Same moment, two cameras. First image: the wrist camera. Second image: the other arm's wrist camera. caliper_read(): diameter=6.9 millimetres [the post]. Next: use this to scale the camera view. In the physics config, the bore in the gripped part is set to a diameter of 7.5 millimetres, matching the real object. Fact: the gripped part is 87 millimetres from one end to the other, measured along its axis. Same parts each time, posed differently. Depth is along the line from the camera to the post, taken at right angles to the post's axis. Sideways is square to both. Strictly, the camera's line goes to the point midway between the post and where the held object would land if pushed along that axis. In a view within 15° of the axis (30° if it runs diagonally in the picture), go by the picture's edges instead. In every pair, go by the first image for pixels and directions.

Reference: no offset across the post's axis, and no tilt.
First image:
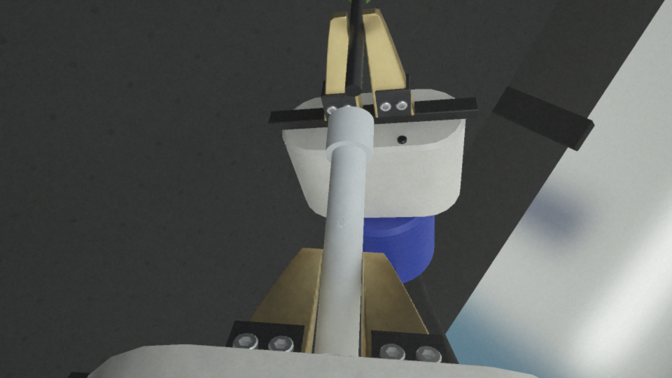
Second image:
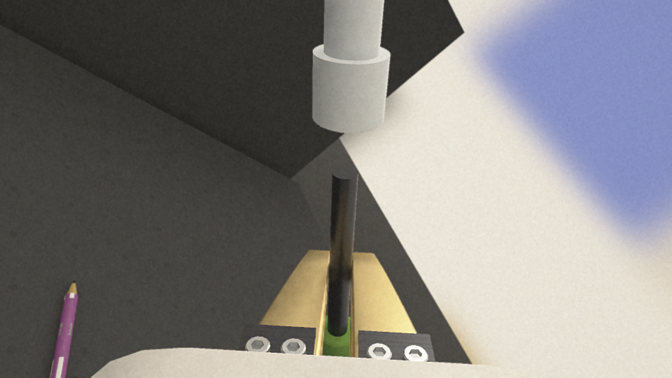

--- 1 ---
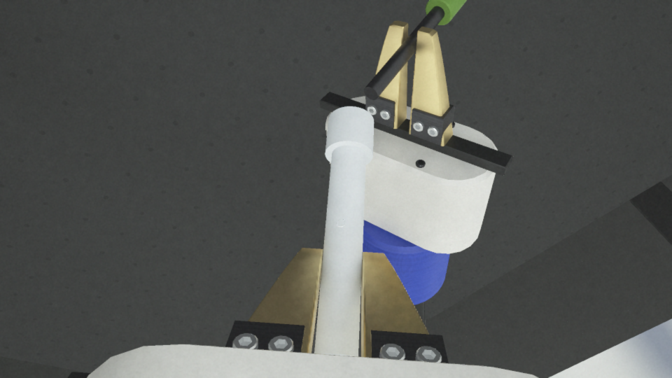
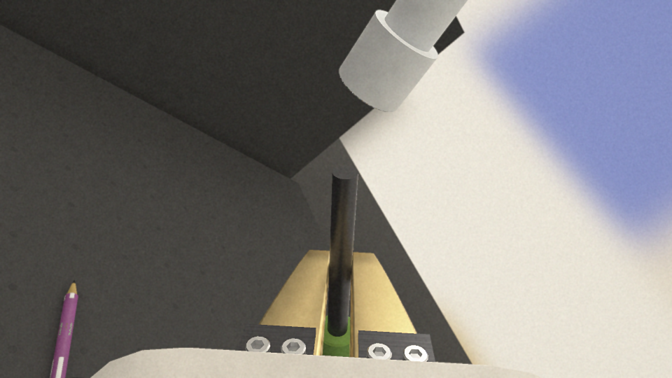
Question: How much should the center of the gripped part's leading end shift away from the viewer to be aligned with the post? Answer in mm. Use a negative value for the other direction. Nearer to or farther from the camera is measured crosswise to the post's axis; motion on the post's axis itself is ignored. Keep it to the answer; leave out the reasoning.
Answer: 7
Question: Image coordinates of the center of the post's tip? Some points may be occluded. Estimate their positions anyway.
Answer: (370, 93)
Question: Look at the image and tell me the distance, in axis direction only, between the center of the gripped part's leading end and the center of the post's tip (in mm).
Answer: 21

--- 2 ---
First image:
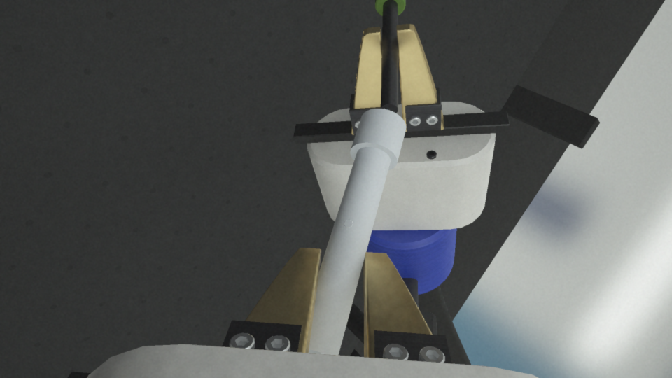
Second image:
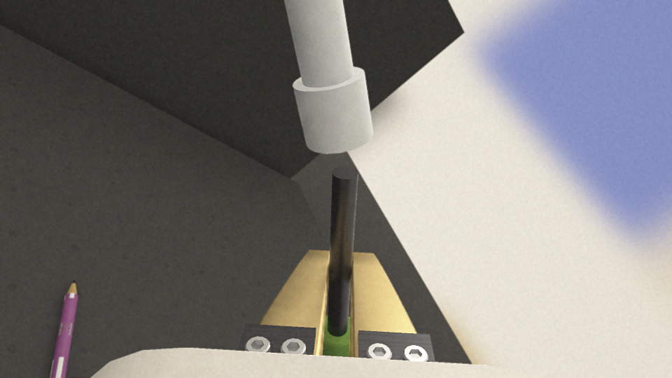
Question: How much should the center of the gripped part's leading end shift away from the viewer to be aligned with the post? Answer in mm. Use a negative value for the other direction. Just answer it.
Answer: 2
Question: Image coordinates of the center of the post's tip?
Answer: (389, 109)
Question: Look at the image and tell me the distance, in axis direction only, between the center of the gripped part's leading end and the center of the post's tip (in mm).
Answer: 9

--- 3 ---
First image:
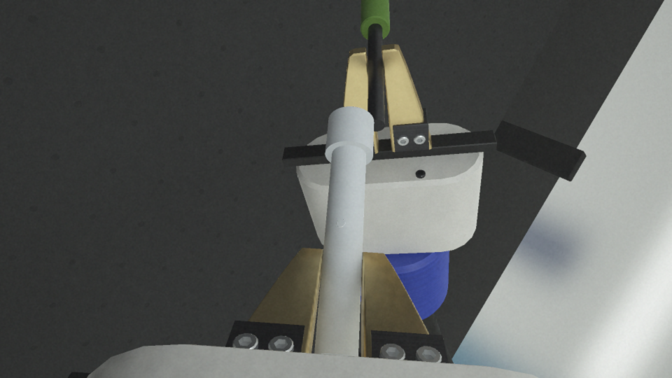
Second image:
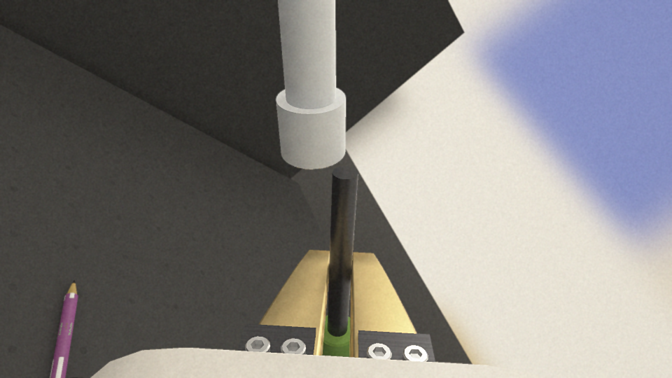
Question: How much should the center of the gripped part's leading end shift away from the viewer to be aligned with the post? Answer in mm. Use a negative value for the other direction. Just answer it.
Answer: 5
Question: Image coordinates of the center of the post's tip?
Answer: (376, 125)
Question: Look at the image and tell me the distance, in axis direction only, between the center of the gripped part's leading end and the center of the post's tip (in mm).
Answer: 2

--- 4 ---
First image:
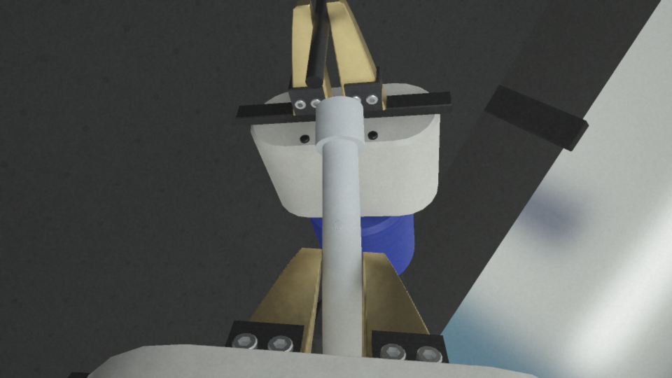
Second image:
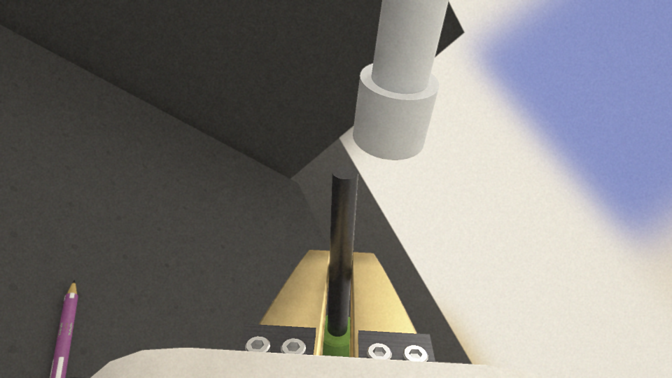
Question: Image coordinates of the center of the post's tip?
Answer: (314, 82)
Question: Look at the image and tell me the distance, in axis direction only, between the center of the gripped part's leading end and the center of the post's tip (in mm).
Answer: 12

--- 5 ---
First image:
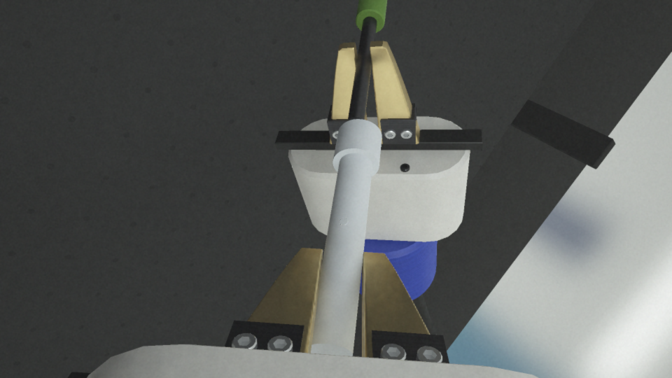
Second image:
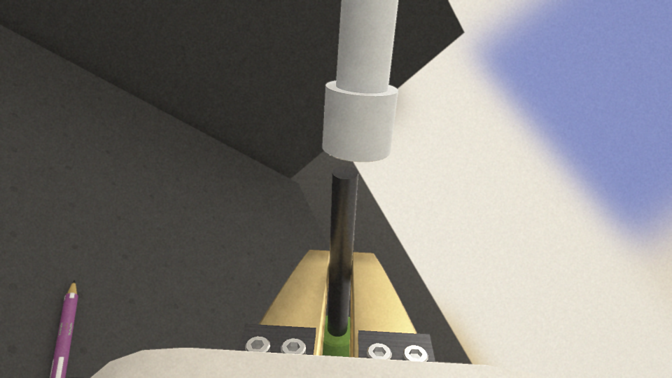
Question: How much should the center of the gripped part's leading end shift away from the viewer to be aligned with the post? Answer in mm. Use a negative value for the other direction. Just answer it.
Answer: 1
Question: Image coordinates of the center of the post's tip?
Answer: (355, 122)
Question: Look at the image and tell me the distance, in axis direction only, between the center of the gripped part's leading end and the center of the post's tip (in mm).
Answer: 7
